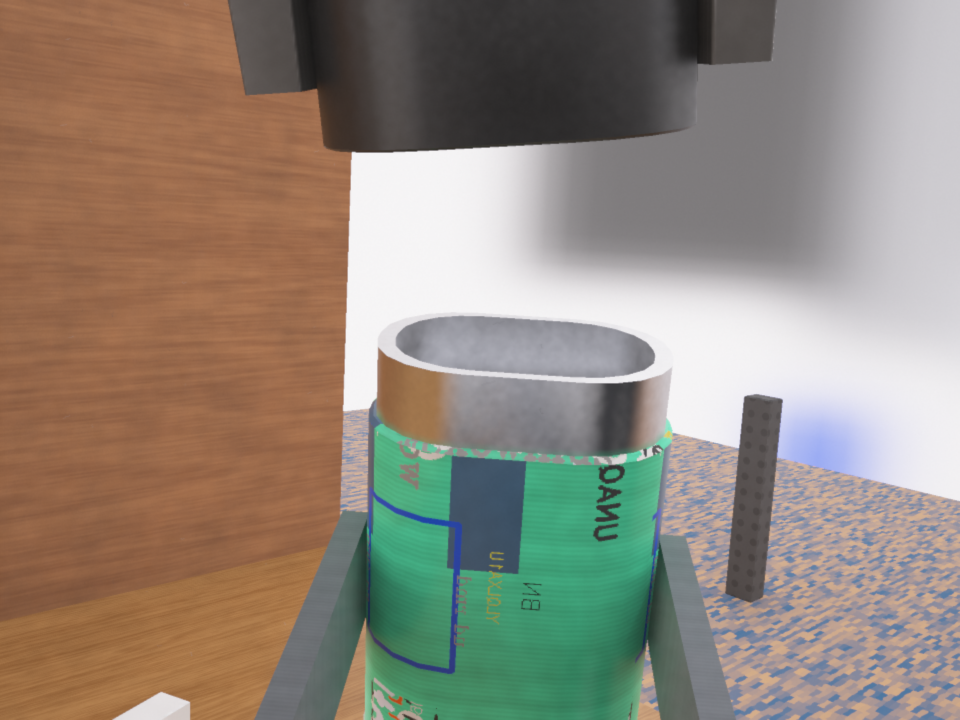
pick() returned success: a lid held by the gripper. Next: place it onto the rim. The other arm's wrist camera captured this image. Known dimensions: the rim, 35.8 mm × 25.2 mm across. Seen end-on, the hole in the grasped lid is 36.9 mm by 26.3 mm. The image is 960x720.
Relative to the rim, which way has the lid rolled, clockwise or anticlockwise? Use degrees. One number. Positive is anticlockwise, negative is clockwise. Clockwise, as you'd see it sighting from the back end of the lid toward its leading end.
-1
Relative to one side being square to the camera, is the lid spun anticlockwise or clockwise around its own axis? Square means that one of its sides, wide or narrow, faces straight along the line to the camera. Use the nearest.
clockwise
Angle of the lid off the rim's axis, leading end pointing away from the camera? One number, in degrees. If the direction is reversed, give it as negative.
0
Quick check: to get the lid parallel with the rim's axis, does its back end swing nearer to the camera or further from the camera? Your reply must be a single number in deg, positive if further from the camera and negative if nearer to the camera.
0
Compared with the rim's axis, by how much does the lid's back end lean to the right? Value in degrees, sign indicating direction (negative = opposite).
-7
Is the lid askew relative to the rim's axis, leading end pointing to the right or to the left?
right
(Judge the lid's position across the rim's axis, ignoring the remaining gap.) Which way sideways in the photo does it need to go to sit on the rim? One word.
right
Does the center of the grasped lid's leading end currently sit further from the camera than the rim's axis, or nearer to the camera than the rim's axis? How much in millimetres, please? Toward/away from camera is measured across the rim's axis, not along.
nearer, 5.9 mm
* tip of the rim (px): [524, 344]
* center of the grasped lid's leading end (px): [509, 133]
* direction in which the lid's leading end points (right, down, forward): [0.06, 0.95, 0.31]
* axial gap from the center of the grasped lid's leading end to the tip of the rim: 25.4 mm
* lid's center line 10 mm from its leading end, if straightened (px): [514, 35]
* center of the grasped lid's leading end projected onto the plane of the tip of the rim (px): [496, 357]
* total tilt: 7°
